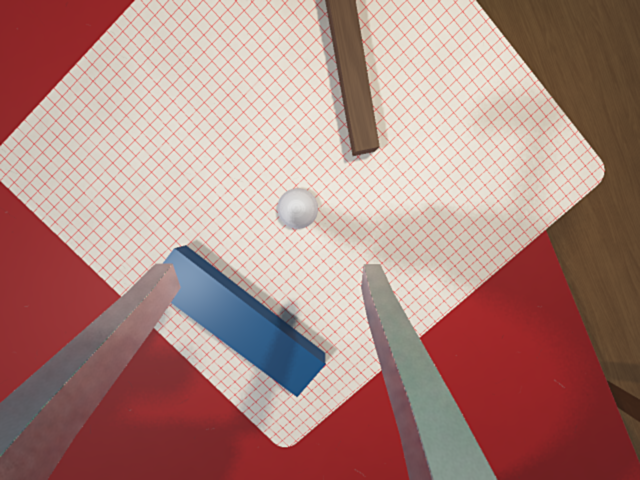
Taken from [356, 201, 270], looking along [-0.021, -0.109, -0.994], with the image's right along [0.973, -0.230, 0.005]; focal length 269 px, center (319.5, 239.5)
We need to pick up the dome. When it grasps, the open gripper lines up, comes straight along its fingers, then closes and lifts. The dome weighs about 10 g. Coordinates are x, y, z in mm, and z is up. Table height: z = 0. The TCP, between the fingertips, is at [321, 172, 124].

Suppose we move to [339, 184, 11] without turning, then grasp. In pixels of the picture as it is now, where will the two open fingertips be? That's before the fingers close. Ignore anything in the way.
[253, 230] and [358, 231]

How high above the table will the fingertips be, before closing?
11 mm

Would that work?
No

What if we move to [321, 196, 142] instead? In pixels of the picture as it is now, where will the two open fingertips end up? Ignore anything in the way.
[143, 237] and [357, 238]

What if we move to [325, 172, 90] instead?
[209, 262] and [360, 262]

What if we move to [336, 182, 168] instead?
[146, 269] and [412, 270]

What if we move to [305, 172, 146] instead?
[119, 295] and [335, 295]

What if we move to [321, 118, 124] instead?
[204, 366] and [382, 367]

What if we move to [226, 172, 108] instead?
[42, 304] and [208, 304]

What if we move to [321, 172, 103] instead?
[194, 267] and [356, 268]

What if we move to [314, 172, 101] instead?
[185, 269] and [345, 270]
